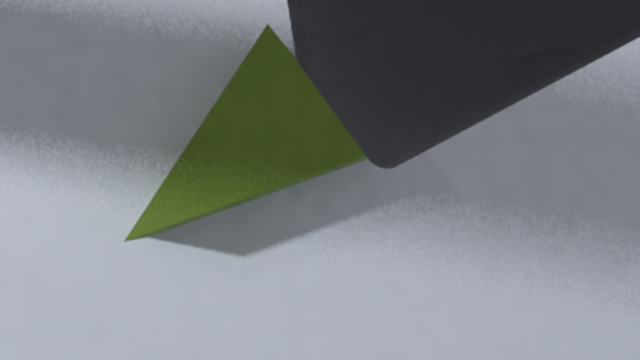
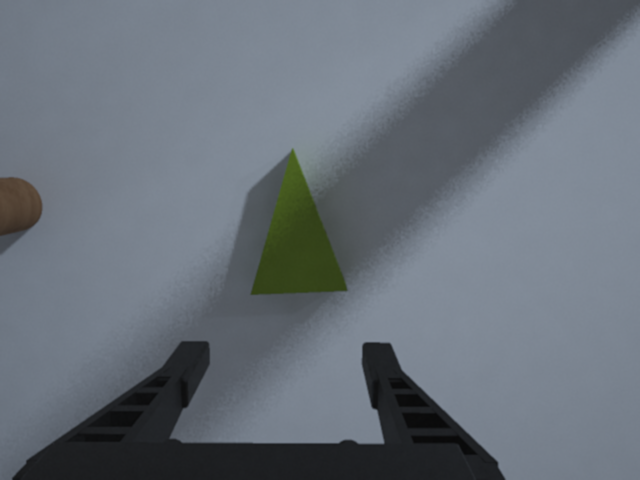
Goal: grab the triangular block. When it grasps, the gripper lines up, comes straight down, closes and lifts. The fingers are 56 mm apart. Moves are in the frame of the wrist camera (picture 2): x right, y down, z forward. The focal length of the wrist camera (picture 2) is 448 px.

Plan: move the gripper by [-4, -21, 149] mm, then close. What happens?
A finger hits the triangular block on the way in.

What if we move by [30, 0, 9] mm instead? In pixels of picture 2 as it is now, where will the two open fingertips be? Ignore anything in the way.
[293, 347] and [436, 348]

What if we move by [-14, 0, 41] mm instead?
[201, 330] and [323, 331]

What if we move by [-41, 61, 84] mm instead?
[174, 424] and [274, 425]

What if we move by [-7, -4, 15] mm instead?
[202, 334] and [341, 336]

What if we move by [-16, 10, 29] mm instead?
[190, 359] and [319, 360]

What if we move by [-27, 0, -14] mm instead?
[118, 364] and [285, 365]

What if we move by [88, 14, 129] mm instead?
[391, 325] and [476, 326]

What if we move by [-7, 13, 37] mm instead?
[215, 361] and [339, 362]
